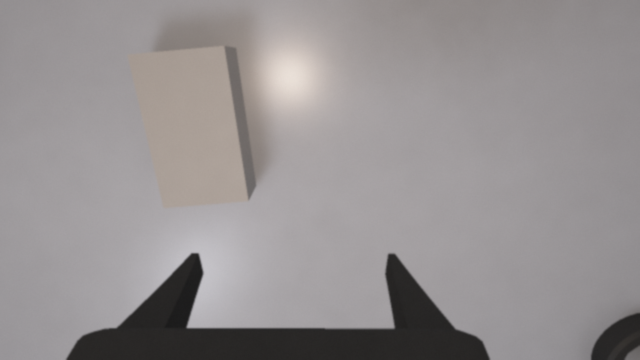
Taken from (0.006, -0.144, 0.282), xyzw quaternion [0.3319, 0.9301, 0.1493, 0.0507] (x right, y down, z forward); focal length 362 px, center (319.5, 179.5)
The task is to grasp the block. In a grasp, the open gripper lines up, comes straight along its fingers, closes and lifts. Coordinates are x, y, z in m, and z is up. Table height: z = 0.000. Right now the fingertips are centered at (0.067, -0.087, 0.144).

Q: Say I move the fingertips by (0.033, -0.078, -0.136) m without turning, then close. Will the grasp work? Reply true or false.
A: true
